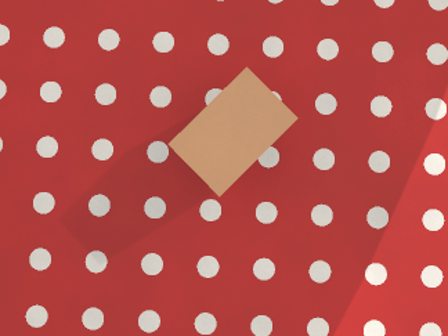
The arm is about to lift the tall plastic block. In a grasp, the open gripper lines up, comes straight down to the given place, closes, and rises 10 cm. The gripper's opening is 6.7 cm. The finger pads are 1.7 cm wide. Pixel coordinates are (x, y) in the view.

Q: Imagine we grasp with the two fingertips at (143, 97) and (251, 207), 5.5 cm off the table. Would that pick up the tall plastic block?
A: Yes
